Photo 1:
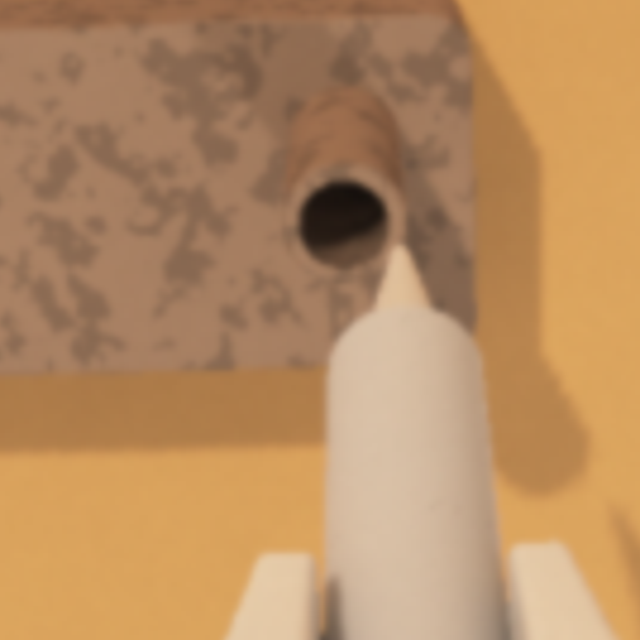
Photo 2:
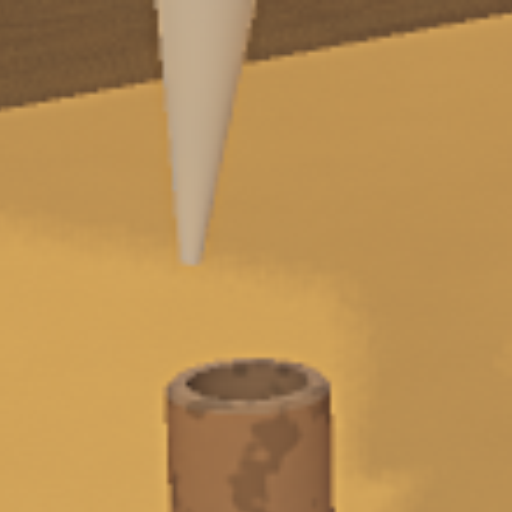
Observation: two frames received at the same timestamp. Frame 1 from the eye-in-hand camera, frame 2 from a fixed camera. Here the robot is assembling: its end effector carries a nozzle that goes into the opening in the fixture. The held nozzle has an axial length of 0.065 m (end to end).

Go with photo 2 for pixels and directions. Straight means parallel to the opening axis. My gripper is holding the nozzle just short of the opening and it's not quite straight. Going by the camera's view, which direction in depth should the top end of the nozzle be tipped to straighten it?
Toward the camera
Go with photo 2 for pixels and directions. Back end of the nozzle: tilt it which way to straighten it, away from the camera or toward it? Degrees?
Toward the camera, 7°
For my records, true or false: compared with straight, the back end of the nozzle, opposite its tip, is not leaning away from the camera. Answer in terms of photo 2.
False
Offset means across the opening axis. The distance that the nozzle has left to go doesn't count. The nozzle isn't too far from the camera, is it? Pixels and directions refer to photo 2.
Yes, it is.
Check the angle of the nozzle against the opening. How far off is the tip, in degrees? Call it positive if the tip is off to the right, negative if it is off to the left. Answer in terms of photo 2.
-5°
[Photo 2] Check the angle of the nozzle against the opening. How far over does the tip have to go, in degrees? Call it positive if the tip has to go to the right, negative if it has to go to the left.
+5°
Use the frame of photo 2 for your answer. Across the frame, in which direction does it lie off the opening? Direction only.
left
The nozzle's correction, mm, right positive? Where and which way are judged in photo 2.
3.1 mm
